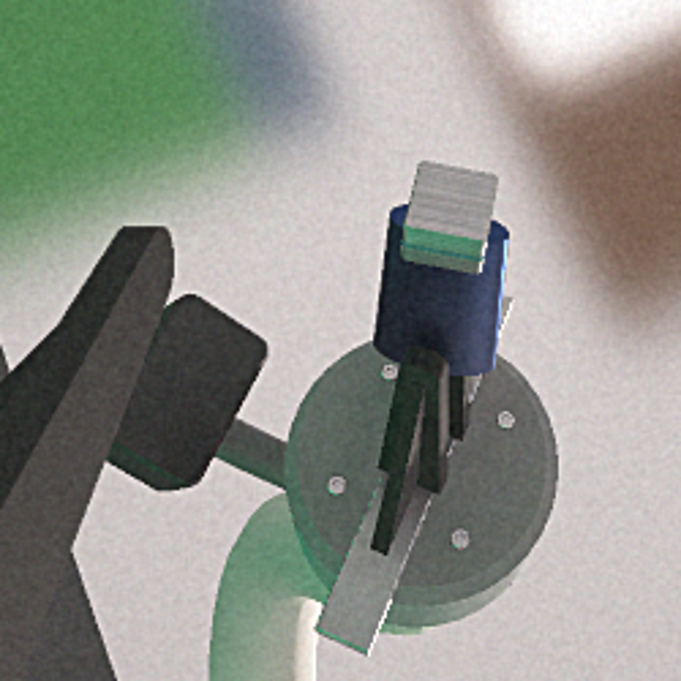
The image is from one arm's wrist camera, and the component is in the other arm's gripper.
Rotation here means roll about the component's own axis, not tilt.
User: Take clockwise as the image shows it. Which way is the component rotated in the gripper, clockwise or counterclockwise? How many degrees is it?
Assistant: Counterclockwise, 11°
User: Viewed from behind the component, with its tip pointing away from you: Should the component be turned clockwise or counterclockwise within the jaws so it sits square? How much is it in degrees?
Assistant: Counterclockwise, 11°
